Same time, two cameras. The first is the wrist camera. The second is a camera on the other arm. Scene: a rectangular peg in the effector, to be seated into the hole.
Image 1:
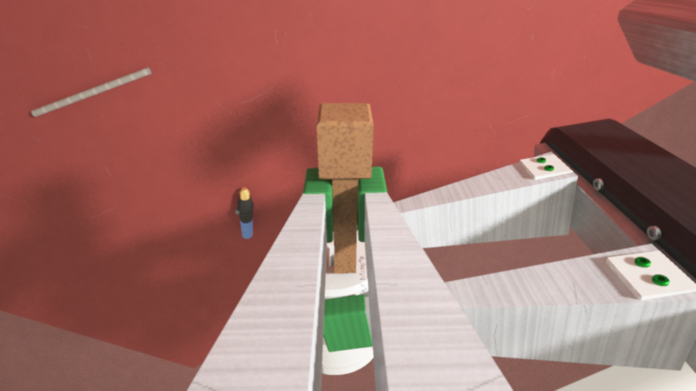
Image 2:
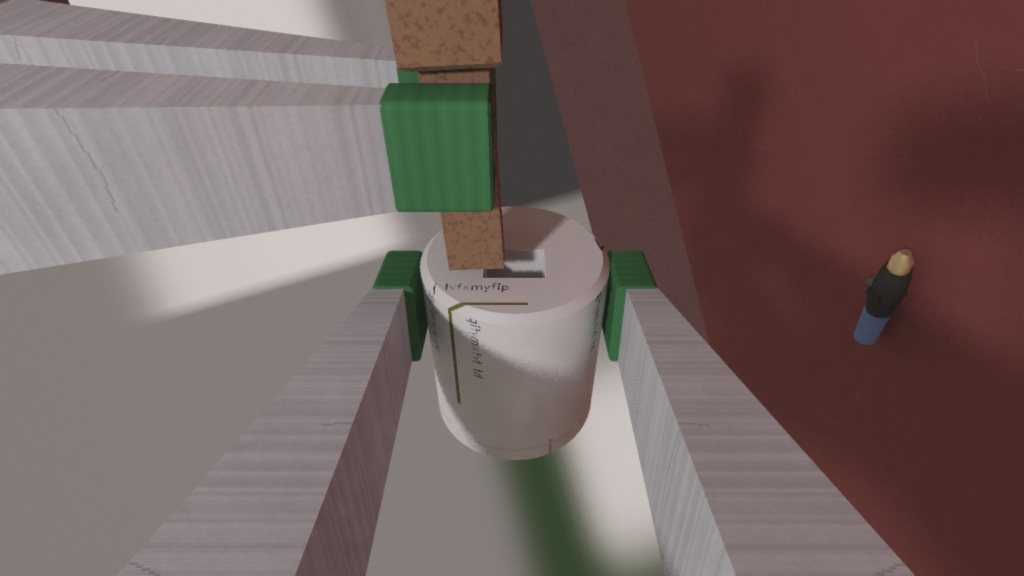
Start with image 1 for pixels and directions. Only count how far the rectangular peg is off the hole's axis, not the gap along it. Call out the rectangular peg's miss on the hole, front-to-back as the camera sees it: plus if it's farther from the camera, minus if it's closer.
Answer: -8.0 mm
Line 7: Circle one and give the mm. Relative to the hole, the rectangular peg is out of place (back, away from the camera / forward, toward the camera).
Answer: Forward, toward the camera, 8.0 mm
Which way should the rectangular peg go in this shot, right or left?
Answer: It should go left.
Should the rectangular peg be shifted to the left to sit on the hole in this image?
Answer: Yes
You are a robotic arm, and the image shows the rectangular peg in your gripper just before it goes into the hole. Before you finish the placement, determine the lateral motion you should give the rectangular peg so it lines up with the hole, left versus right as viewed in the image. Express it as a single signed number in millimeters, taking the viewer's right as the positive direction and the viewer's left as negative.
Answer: -1.5 mm
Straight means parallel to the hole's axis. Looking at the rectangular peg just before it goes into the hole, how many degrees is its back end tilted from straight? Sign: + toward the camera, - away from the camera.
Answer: +2.7°
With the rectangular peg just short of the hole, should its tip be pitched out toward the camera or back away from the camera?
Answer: Out toward the camera
